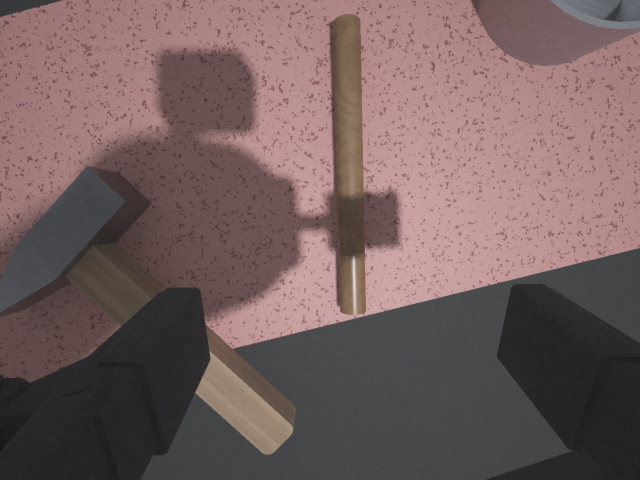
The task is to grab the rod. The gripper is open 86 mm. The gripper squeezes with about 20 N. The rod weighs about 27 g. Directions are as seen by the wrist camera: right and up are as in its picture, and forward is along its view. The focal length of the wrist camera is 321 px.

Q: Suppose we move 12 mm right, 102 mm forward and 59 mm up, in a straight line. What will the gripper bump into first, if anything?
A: Nothing

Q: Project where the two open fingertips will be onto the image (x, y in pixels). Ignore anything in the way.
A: (285, 183) and (426, 182)

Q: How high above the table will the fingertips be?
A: 26 mm

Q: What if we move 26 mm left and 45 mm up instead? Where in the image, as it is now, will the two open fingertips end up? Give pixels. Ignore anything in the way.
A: (115, 171) and (412, 168)

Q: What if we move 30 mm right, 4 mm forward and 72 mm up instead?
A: (311, 82) and (596, 80)

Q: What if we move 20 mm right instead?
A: (273, 325) and (569, 322)

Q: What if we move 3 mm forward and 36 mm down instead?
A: (209, 442) and (497, 439)

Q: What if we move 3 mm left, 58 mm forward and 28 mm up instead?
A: (244, 234) and (426, 232)
